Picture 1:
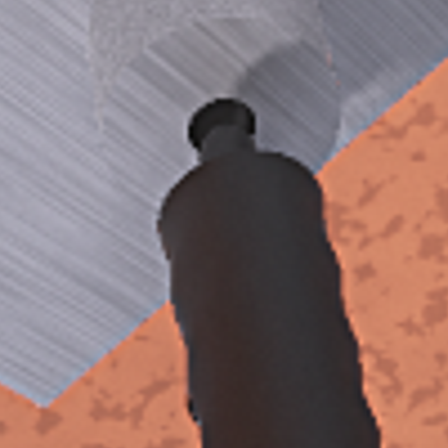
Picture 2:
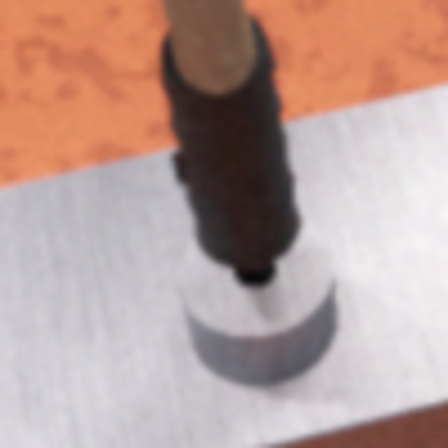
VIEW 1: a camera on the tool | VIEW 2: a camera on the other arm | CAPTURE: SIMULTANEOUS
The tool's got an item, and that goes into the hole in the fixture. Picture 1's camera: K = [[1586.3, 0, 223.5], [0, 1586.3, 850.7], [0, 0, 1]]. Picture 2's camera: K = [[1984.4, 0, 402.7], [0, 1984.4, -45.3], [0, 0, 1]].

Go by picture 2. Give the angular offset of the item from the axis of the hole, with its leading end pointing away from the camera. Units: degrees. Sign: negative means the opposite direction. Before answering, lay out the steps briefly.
Leading end at [255, 262]
30 mm back along its center line: [222, 94]
If it were straight, that would be at [228, 82]
The difference has a component of 10.8 px toward the camera
At about 7.44 px/mm, that's 10.8 / 7.44 = 1.5 mm
Its rear end leans asin(1.5 / 30) = 3° that way, so its leading end points away from the camera
=> 3
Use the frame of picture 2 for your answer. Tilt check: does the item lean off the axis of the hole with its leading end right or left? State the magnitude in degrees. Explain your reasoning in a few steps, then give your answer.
Leading end at [255, 262]
30 mm back along its center line: [222, 94]
If it were straight, that would be at [228, 82]
The difference has a component of 7.2 px left
At about 10.05 px/mm, that's 7.2 / 10.05 = 0.7 mm
Its rear end leans asin(0.7 / 30) = 1° that way, so its leading end points right
=> right, 1°
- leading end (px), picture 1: [225, 140]
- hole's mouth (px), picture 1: [222, 128]
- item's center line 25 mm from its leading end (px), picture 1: [284, 424]
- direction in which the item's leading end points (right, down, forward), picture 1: [-0.15, -0.91, 0.39]
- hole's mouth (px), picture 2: [255, 271]
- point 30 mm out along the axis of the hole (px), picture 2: [228, 93]
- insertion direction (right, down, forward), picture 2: [0.04, 0.71, 0.70]
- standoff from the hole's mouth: 1.4 mm
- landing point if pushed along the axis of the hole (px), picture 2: [256, 270]
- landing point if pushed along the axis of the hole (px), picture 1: [222, 126]
